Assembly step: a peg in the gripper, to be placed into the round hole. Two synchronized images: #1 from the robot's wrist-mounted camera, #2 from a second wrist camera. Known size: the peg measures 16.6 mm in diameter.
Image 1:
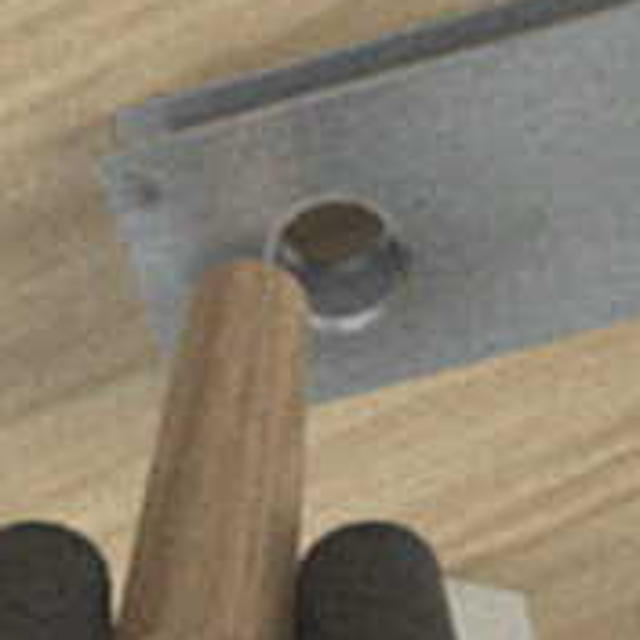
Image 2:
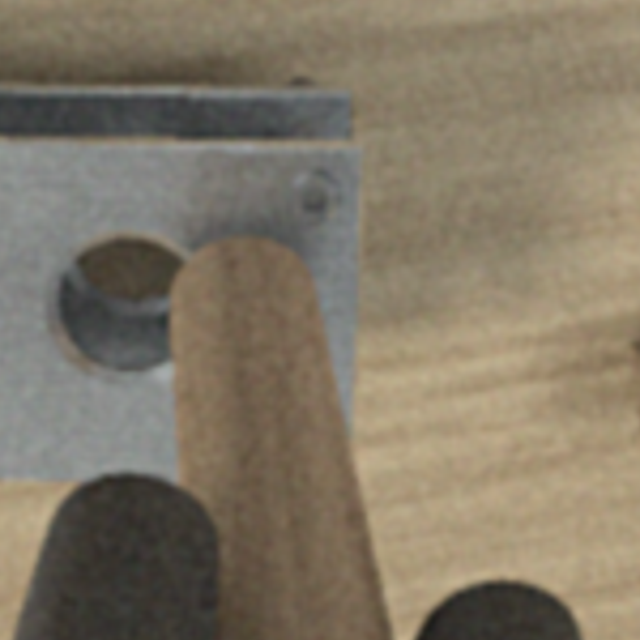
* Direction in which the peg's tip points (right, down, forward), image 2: [-0.08, -0.30, 0.95]
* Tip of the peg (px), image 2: (243, 304)
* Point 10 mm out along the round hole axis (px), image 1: (340, 292)
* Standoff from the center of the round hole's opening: 3.8 mm
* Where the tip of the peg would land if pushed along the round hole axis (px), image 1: (247, 305)
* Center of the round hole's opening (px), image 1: (337, 263)
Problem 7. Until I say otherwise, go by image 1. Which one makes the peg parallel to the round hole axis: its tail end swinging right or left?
Right
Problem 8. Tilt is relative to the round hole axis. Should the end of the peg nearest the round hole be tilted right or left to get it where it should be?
left
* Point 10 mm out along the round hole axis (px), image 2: (125, 345)
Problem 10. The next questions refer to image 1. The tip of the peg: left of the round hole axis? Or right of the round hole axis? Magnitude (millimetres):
Left, 12.0 mm
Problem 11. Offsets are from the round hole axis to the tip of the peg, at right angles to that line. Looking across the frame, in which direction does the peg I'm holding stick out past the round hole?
To the left.
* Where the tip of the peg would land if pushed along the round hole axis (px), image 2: (243, 291)
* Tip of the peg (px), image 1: (247, 316)
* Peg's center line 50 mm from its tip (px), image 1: (221, 512)
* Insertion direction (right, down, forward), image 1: [0.03, -0.31, 0.95]
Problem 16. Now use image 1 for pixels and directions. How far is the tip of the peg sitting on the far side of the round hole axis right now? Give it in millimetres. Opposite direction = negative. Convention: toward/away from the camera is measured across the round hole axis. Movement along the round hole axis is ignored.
5.5
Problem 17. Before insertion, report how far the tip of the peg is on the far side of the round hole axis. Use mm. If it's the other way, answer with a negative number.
5.5
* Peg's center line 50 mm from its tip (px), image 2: (274, 530)
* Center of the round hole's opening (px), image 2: (129, 309)
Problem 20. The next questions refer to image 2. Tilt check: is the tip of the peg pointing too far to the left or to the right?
left
